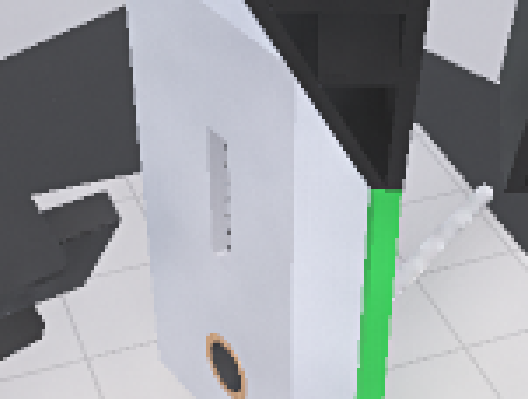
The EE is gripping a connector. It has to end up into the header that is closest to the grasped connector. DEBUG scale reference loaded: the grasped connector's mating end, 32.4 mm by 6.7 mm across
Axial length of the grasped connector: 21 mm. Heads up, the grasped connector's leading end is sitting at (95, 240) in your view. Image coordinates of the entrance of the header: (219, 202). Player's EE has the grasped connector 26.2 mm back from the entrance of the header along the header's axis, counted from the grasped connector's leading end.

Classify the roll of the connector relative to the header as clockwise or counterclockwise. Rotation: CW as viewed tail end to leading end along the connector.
clockwise

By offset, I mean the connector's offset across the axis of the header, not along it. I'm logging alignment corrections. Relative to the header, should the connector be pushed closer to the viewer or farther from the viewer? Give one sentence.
It should be pushed closer to the viewer.

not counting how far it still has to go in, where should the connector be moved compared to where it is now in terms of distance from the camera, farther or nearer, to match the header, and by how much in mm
nearer, 3 mm

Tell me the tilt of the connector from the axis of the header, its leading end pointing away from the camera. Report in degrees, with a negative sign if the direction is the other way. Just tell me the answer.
2

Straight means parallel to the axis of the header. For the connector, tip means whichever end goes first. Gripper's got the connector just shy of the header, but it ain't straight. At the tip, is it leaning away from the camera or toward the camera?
Away

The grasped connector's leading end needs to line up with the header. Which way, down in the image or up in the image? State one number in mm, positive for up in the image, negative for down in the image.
-3

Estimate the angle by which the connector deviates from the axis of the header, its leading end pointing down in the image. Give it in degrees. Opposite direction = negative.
2

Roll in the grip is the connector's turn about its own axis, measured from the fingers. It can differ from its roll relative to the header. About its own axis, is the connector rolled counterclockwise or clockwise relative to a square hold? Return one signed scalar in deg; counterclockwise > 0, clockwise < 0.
0

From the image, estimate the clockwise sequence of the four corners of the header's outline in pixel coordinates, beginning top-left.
(206, 125), (227, 142), (231, 274), (212, 256)

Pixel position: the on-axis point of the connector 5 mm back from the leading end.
(72, 248)

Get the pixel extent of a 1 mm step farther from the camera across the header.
2.1

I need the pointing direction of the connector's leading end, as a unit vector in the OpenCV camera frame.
[0.80, -0.36, 0.48]

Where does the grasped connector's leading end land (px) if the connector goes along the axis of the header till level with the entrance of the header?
(208, 193)

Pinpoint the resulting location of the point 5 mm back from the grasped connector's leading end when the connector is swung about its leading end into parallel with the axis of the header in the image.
(72, 249)
